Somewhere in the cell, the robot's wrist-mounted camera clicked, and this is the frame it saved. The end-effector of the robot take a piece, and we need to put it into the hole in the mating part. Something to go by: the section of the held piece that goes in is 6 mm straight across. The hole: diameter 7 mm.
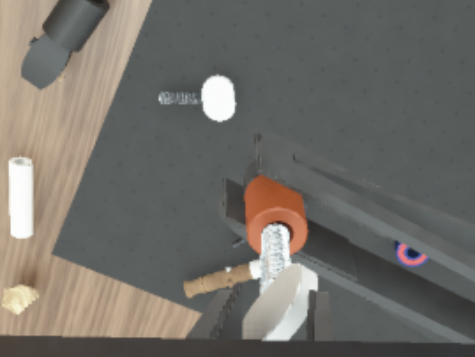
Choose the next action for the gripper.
Swing the piece's tail end 3 degrees right and 3 degrees away from the camera, pivoting on its tip. Move the piece 1.3 mm away from the camera. Then guide it straight in.
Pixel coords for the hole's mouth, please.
(277, 234)
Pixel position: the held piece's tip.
(275, 235)
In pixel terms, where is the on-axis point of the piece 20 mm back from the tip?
(275, 290)
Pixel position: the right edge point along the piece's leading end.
(289, 233)
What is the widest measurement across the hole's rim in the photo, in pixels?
32 px
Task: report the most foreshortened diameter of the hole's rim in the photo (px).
26 px
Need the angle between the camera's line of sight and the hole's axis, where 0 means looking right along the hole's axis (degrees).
35 degrees
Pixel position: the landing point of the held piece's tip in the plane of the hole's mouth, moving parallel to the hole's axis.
(274, 229)
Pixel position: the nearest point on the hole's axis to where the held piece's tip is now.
(278, 239)
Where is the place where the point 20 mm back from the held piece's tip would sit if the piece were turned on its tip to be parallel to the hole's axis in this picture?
(282, 294)
